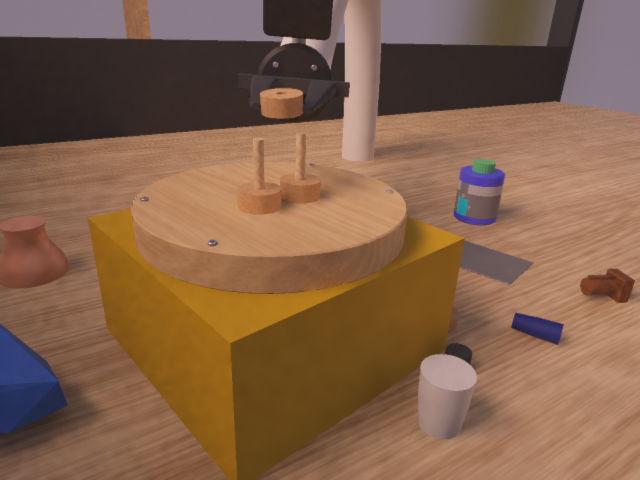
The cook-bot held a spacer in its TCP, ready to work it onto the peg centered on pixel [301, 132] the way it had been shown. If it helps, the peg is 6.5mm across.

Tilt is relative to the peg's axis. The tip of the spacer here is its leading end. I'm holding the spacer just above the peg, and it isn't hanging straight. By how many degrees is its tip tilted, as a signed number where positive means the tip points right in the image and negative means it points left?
3°
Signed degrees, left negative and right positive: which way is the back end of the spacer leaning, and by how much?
-3°
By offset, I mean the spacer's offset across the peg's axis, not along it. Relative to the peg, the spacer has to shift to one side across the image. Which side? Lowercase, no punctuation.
right
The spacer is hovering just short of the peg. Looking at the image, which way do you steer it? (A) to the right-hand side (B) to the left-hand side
A
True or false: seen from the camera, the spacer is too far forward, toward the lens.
False
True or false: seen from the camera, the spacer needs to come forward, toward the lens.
True
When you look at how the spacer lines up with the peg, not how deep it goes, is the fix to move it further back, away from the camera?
No
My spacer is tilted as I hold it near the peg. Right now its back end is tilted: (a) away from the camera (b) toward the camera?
b
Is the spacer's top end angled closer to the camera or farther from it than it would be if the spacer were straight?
It's angled closer to the camera.
